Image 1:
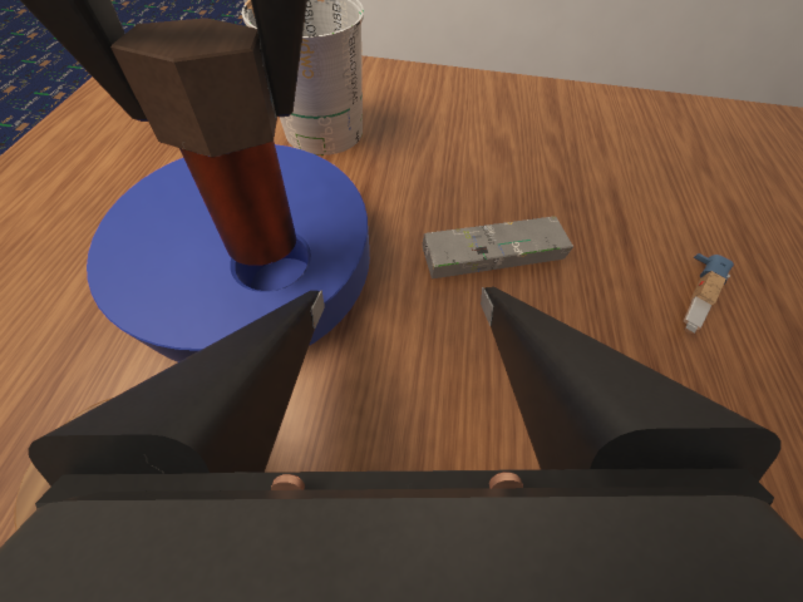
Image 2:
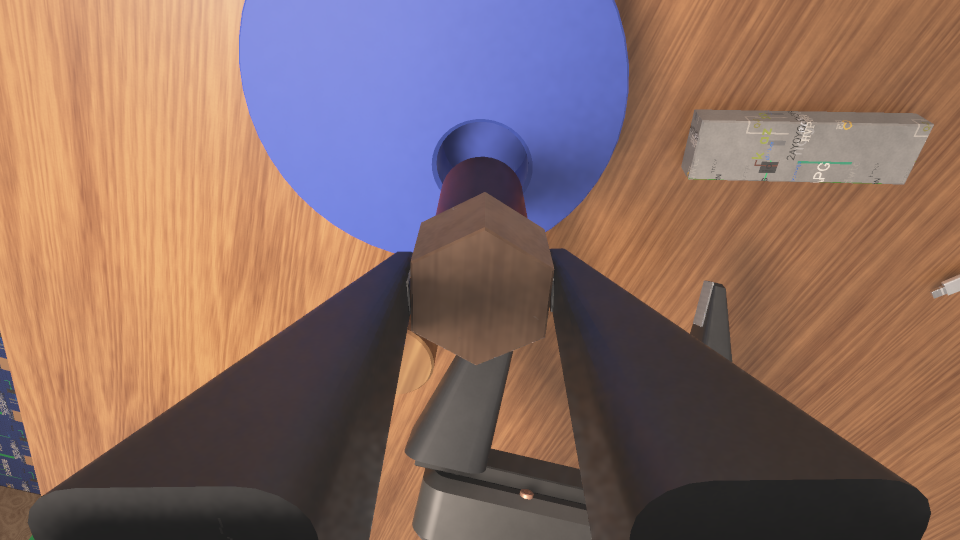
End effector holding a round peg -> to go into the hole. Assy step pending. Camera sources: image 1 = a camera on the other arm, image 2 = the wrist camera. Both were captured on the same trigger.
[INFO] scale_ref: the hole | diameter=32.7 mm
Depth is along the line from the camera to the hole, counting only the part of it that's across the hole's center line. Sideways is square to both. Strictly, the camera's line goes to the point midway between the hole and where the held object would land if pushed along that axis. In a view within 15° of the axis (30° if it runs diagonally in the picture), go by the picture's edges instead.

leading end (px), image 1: [263, 244]
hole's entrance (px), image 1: [271, 258]
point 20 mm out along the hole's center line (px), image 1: [256, 228]
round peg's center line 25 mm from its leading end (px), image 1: [245, 191]
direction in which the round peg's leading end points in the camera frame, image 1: [-0.07, 0.62, 0.78]
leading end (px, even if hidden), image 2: [481, 195]
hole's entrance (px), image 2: [481, 168]
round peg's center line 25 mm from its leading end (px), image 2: [481, 224]
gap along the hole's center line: 13.8 mm
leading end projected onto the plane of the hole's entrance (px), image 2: [484, 177]
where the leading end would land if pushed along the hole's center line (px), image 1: [273, 264]
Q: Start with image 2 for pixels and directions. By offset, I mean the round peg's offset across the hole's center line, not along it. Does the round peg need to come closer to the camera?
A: Yes.
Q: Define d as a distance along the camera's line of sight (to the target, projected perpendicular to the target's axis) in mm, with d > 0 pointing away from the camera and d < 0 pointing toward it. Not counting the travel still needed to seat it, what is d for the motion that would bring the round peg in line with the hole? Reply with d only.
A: -3.3
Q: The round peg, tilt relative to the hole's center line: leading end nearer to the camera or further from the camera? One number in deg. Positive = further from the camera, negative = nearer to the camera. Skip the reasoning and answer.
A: 8.7
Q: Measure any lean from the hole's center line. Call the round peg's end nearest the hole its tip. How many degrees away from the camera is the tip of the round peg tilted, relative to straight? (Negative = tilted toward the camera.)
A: 8.7°
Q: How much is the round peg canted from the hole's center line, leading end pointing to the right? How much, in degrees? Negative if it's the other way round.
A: -2.1
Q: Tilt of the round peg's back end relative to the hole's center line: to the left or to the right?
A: right
